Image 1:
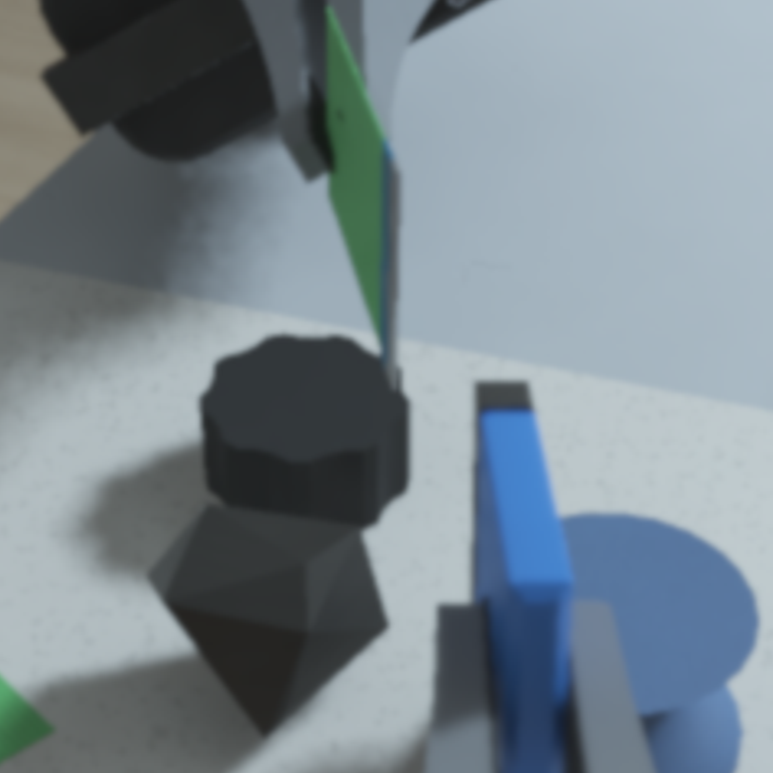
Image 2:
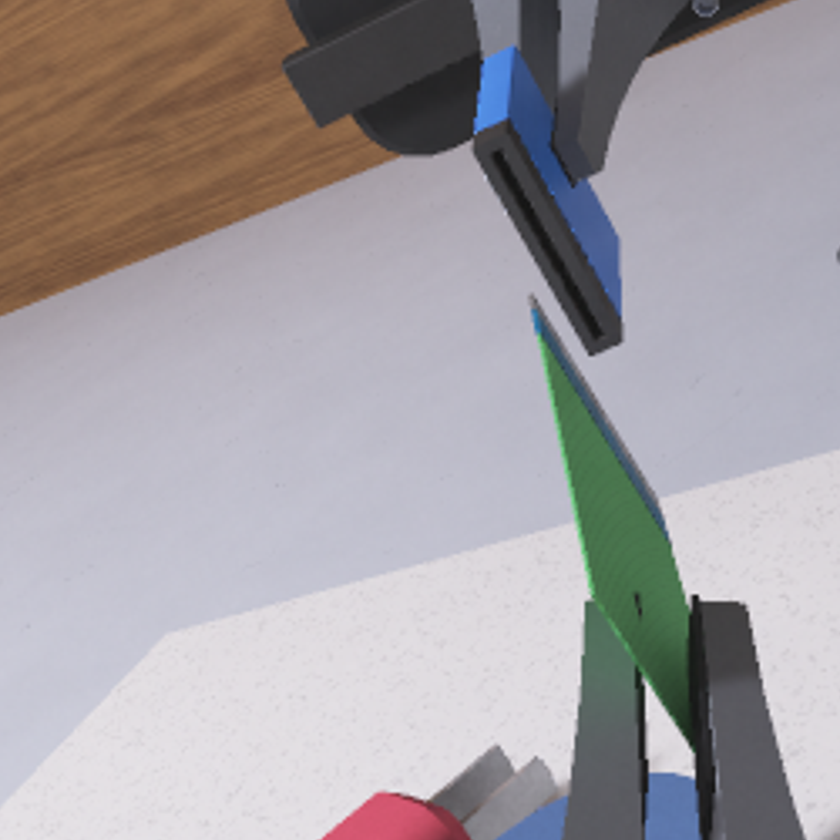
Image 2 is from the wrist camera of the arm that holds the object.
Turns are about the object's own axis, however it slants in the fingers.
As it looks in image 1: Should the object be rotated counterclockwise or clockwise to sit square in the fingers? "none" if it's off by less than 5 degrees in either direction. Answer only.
Counterclockwise

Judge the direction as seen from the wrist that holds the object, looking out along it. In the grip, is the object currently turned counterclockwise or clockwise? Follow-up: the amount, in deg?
30.3 degrees counterclockwise

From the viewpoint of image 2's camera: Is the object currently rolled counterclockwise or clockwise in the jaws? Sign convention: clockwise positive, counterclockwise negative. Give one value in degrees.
-30.3
